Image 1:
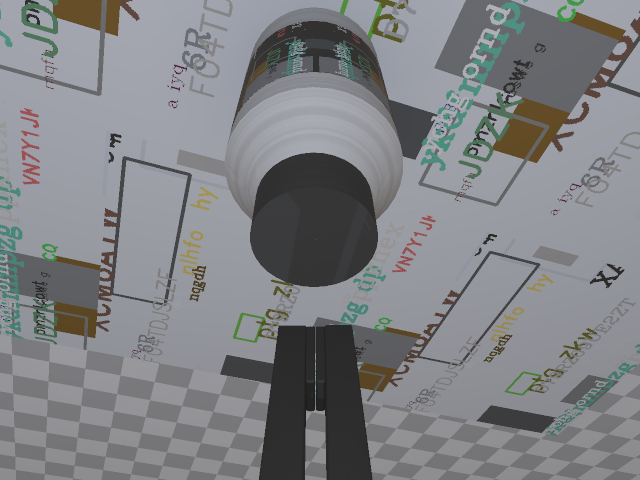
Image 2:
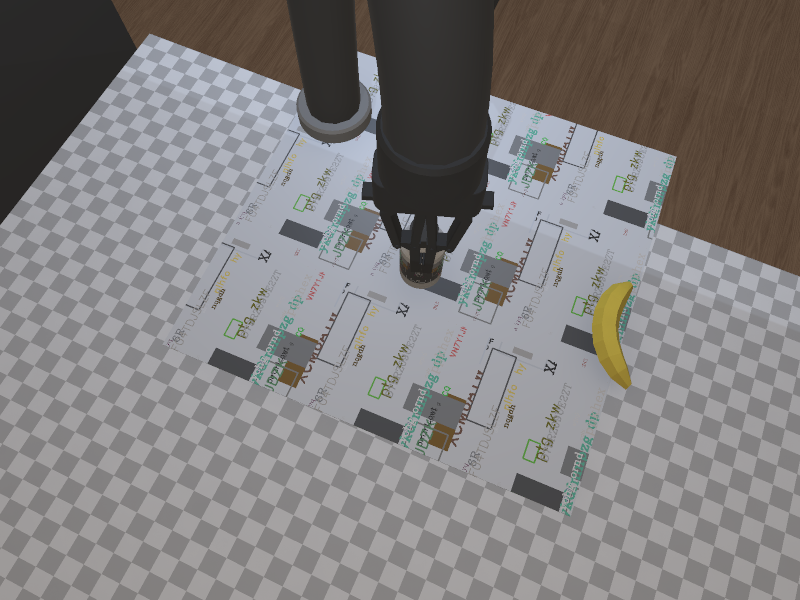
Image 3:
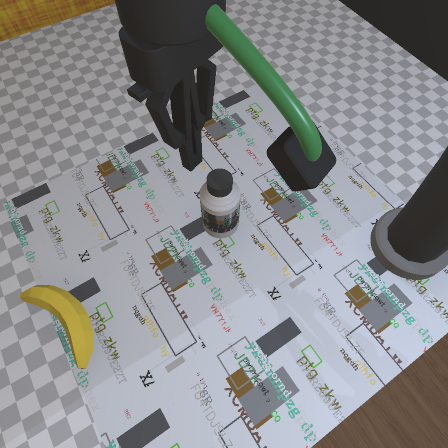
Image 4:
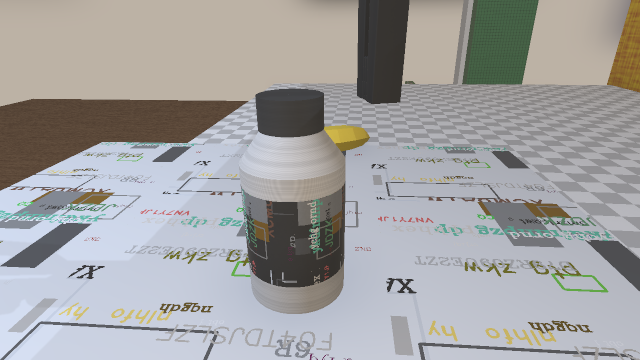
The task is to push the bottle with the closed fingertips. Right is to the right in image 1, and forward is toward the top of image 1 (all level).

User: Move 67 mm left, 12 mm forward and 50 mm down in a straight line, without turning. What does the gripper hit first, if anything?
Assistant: Nothing
